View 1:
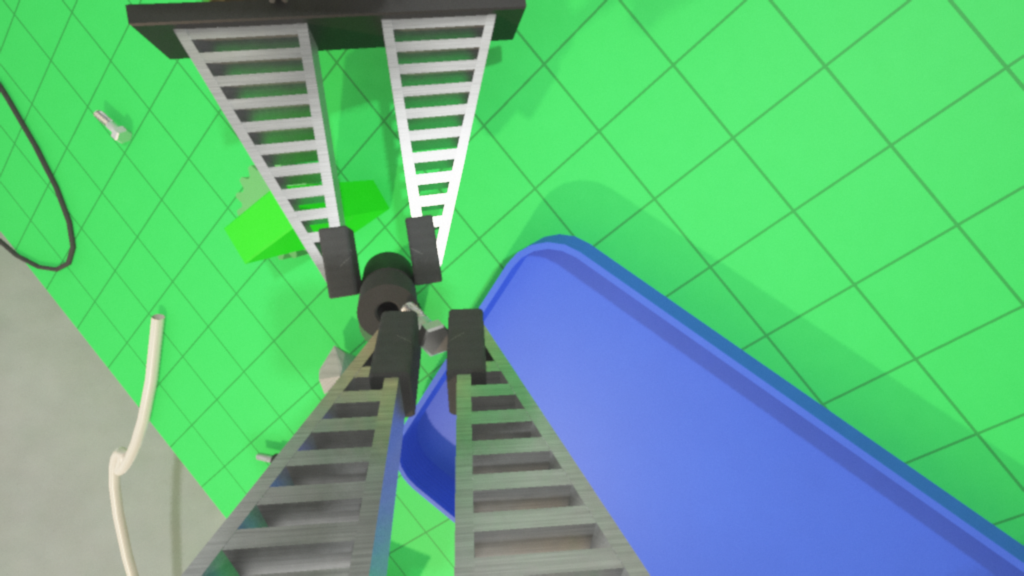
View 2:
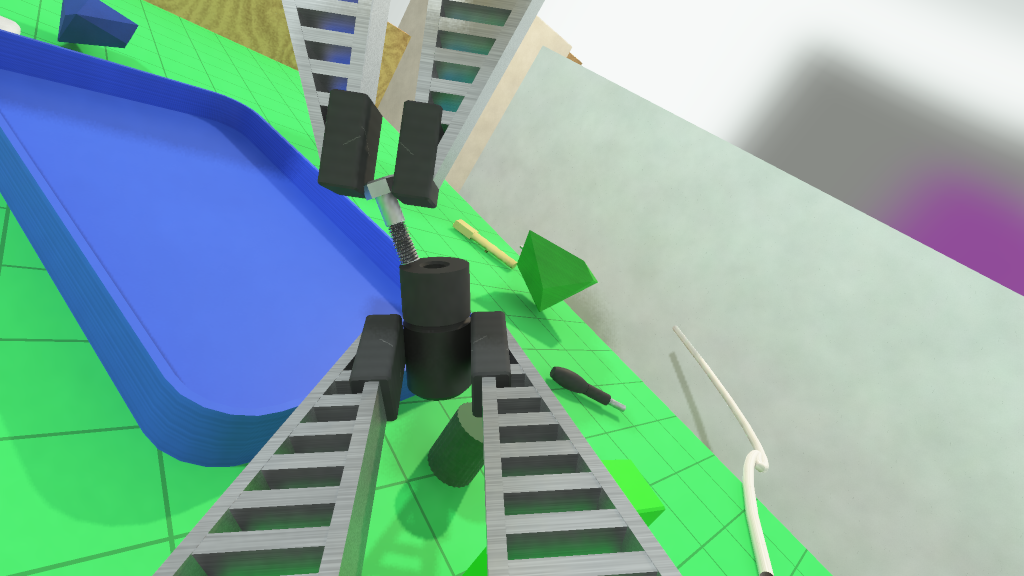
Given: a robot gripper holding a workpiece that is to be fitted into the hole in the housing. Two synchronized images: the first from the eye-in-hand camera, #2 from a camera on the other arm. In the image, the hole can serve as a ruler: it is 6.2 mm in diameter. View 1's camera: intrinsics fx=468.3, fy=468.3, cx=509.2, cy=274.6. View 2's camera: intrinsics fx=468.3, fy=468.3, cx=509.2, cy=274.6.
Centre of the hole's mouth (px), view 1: x=388, y=312
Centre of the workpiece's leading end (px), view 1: x=408, y=309
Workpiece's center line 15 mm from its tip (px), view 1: x=428, y=331
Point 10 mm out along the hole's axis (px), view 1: x=387, y=327
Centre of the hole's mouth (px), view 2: x=434, y=264
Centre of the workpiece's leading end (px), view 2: x=410, y=261
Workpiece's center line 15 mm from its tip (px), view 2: x=388, y=203
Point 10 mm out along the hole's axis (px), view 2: x=432, y=224
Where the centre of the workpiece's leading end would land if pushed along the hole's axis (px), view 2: x=410, y=265
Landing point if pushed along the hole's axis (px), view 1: x=408, y=308
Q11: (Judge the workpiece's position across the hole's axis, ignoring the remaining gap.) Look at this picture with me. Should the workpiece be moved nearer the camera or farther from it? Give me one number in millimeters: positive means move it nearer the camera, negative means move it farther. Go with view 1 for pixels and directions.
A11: -1 mm
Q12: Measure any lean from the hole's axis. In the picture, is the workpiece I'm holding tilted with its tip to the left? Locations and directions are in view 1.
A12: Yes
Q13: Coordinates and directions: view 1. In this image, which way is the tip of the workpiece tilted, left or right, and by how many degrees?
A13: Left, 18 degrees
